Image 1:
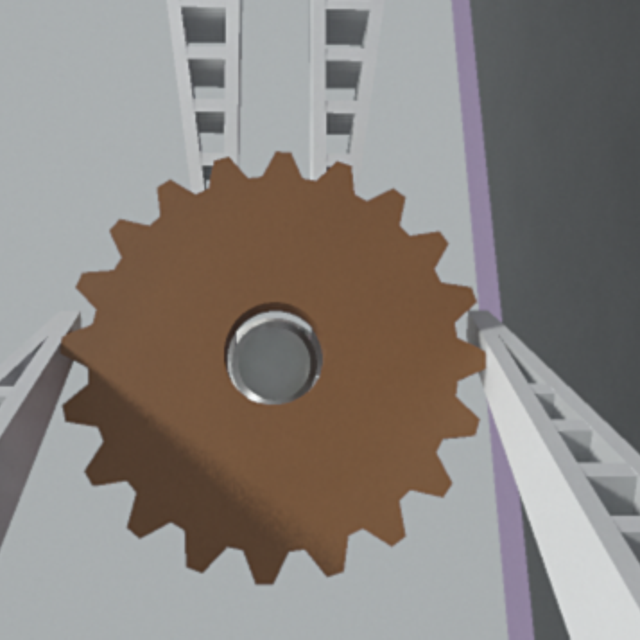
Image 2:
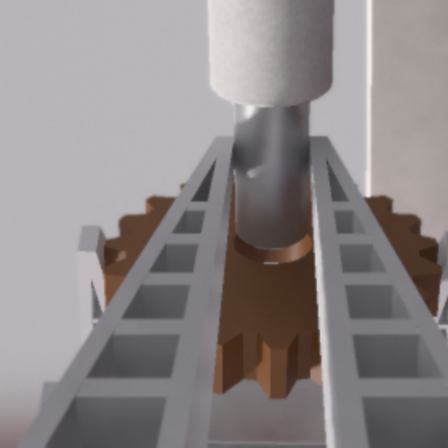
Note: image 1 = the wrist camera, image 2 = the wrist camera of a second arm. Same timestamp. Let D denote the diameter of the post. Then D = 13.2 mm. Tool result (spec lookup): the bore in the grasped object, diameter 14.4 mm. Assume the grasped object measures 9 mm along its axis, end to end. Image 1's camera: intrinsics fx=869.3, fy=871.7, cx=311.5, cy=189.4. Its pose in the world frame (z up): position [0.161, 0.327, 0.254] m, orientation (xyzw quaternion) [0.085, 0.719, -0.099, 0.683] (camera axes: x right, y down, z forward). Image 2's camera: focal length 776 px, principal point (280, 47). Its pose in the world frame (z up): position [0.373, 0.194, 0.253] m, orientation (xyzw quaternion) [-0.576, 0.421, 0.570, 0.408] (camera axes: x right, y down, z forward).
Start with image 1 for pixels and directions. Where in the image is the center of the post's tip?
(274, 363)
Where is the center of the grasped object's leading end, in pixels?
(275, 359)
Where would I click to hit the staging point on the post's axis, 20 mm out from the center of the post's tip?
(275, 353)
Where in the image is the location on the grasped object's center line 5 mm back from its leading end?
(274, 355)
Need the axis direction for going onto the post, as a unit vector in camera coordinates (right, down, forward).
[-0.05, 0.26, 0.97]
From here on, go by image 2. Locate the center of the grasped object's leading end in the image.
(272, 242)
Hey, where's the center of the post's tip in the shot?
(272, 233)
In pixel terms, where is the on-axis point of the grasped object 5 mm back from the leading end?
(272, 266)
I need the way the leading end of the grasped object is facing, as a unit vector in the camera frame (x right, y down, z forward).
[0.02, -0.96, -0.27]
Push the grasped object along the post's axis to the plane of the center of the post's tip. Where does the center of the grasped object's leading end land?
(272, 234)
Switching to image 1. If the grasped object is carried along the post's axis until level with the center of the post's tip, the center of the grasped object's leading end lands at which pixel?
(275, 359)
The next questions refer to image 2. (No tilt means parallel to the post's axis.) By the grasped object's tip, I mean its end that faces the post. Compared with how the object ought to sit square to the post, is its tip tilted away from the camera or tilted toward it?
Away from the camera
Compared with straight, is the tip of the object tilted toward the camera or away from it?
The tip is tilted 2° away from the camera.
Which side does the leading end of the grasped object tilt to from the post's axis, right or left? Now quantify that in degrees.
1° right
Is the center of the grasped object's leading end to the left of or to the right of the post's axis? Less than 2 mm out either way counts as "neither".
neither
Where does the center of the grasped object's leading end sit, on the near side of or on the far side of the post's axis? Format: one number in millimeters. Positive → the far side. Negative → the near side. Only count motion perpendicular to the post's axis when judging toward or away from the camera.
-0.5
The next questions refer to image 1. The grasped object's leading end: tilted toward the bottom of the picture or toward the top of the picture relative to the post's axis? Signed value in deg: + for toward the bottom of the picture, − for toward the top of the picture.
2
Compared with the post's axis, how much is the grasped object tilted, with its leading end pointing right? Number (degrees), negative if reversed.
1
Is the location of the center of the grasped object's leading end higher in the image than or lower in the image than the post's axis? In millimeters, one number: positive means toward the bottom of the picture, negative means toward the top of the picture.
-0.5
